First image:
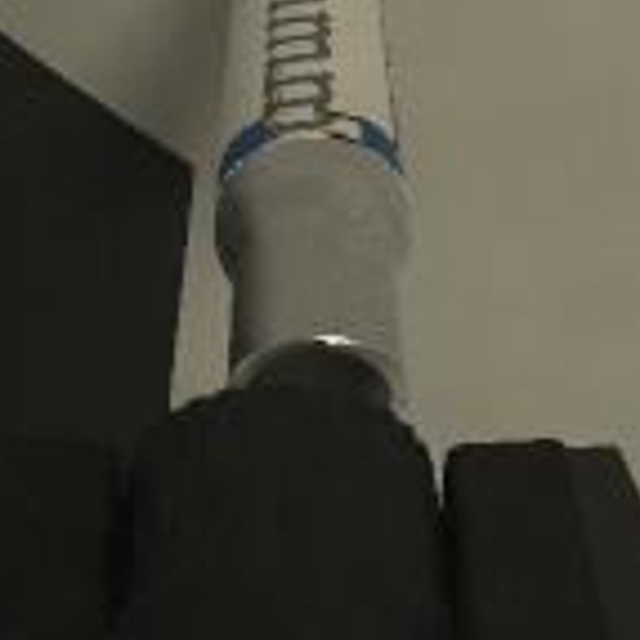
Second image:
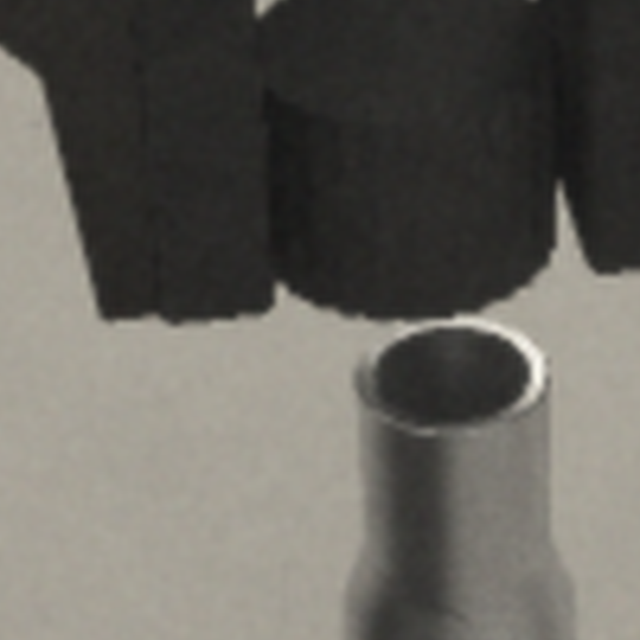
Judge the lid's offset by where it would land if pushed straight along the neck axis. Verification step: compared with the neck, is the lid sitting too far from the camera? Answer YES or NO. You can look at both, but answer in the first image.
NO
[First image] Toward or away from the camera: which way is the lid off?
Toward the camera
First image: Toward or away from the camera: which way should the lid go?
Away from the camera
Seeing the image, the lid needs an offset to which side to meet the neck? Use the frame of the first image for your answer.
The right
